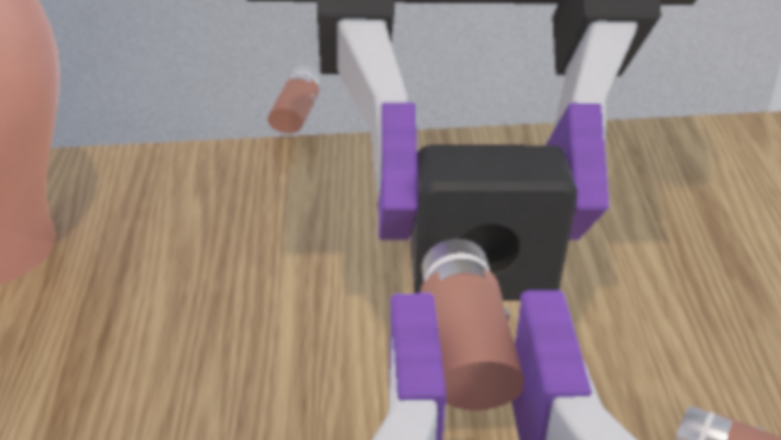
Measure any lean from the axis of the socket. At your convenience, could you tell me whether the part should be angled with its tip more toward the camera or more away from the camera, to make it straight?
Toward
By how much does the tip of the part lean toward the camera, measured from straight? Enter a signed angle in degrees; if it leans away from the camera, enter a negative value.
-2°
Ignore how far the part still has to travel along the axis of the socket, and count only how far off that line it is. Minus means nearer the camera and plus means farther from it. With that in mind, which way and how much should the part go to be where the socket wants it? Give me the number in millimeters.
+6.2 mm
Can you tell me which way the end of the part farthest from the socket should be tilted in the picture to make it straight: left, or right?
Left
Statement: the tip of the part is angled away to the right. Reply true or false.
false
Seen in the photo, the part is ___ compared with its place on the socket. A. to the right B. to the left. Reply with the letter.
B
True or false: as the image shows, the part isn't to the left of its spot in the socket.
False
